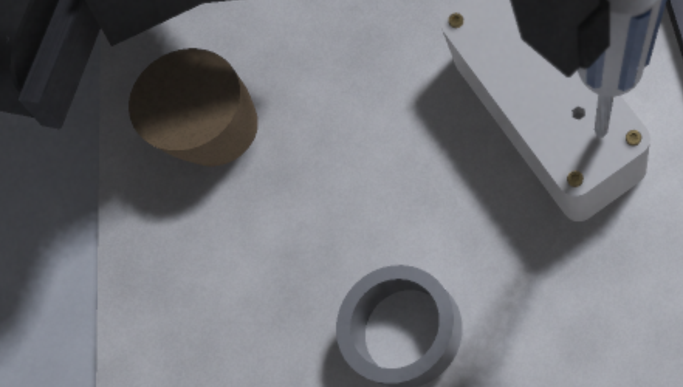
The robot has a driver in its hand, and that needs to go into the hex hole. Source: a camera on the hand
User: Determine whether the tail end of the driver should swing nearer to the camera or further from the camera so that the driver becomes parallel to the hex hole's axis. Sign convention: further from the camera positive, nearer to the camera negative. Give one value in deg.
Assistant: 6
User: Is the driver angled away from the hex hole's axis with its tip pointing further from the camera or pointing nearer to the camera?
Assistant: further
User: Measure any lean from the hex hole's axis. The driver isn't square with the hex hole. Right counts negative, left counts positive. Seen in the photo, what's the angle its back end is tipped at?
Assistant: -2°
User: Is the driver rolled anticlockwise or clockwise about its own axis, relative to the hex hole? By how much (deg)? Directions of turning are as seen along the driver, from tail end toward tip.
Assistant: Hard to tell from this view: probably between 4 degrees clockwise and 25 degrees anticlockwise. I'd look again from closer, or from another side.
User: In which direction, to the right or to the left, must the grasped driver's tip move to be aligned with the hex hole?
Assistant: left
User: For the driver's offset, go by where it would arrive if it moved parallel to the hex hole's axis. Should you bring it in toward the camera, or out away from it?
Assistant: Out away from it
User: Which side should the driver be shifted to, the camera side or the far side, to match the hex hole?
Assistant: The far side, 8 mm.
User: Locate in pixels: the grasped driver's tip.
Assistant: (600, 131)
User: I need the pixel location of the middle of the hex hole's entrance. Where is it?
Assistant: (578, 113)
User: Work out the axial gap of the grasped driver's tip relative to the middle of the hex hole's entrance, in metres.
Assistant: 0.004 m
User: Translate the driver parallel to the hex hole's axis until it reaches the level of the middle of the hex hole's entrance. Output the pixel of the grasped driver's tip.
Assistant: (601, 135)
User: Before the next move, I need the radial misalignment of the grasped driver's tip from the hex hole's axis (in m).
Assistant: 0.010 m
